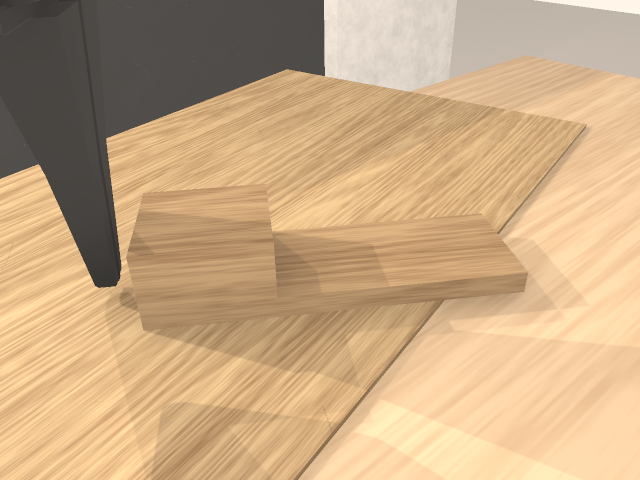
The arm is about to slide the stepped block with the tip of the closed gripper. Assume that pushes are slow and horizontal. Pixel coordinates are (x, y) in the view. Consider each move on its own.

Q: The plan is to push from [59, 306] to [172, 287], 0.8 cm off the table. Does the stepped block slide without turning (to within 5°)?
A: Yes

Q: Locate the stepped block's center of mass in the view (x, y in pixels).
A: [275, 255]

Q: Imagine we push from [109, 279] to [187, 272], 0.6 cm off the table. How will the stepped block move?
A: It slides along with almost no turn.

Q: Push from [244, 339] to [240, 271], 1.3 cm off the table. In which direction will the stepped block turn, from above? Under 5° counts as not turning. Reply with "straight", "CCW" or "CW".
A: CW

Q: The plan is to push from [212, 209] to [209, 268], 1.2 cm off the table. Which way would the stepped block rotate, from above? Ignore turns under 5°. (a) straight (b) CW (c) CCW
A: c

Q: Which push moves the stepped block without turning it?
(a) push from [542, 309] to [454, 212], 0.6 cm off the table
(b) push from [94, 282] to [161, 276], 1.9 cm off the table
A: (b)

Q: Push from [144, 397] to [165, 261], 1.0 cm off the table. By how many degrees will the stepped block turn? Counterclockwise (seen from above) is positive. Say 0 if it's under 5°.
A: -26

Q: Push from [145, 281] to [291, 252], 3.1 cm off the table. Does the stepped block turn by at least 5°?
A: No.

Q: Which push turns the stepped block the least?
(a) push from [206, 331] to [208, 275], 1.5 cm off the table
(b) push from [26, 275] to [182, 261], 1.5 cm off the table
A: (b)

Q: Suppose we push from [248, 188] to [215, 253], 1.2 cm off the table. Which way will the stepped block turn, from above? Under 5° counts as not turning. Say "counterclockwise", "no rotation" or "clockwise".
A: counterclockwise

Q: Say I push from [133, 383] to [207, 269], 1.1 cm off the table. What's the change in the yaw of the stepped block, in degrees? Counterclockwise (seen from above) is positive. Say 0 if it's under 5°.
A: -17

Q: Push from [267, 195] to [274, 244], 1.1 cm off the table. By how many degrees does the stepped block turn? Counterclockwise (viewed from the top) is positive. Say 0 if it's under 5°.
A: 0
